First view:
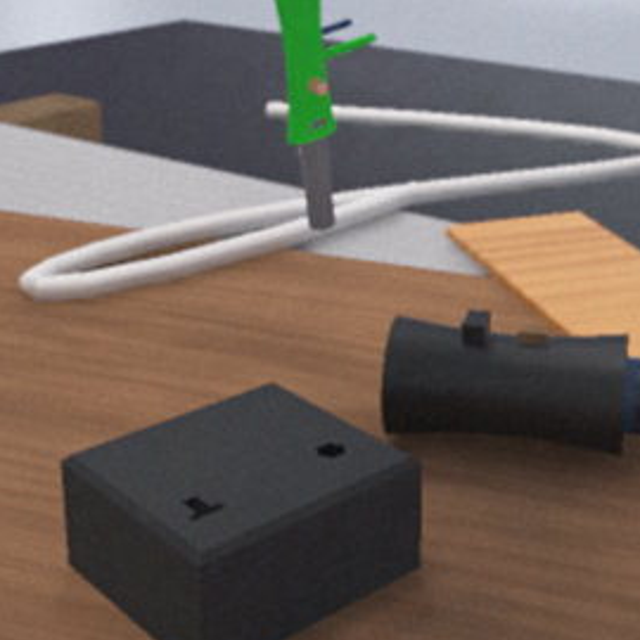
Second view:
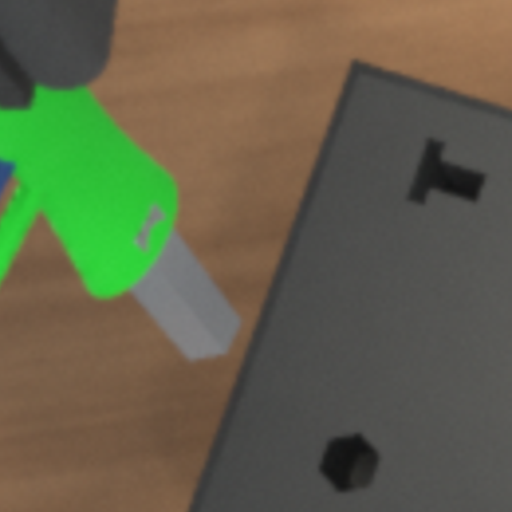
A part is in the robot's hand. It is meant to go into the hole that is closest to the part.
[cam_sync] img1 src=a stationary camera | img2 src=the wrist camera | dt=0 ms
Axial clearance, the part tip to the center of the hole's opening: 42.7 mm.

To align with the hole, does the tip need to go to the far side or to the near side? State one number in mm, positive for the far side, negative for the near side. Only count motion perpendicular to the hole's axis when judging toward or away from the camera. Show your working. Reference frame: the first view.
Tip at [321, 223], hole at [331, 450]
Gap along the axis ≈ 42.7 mm
Pushed straight in, it lands at [324, 468]
Its miss has a component of 17.3 px to the near side
Scale that way ≈ 2.95 px/mm
Offset = 17.3 / 2.95 = 5.9 mm
=> +5.9

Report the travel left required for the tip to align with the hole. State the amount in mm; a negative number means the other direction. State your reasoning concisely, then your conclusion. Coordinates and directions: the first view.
Tip at [321, 223], hole at [331, 450]
Gap along the axis ≈ 42.7 mm
Pushed straight in, it lands at [324, 468]
Its miss has a component of 6.9 px left
Scale that way ≈ 5.98 px/mm
Offset = 6.9 / 5.98 = 1.2 mm
=> -1.2

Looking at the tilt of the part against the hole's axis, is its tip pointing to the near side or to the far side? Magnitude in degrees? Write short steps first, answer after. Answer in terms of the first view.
If it were straight, the part would be seen about 72° from end-on
It's seen about 60° from end-on
Its rear end leans 72 - 60 = 12° to the near side, so its tip points to the far side
=> far side, 12°

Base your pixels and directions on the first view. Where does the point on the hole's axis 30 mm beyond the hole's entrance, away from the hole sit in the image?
[329, 285]

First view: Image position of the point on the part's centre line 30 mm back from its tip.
[303, 46]

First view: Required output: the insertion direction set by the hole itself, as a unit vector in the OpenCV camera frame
[-0.02, 0.96, 0.27]

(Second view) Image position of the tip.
[206, 328]

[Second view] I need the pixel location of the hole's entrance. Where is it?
[349, 462]

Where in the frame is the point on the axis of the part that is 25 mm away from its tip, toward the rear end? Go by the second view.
[75, 162]

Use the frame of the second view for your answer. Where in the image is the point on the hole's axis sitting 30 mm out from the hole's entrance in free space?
[278, 431]

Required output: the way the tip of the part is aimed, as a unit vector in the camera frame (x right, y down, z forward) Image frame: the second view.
[0.01, 0.37, 0.93]

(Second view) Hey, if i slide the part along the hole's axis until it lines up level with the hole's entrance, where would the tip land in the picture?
[324, 399]

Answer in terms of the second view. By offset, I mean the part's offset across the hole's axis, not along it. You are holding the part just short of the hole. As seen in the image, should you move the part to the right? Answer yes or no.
Yes

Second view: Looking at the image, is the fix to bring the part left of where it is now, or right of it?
The fix is to bring it right.
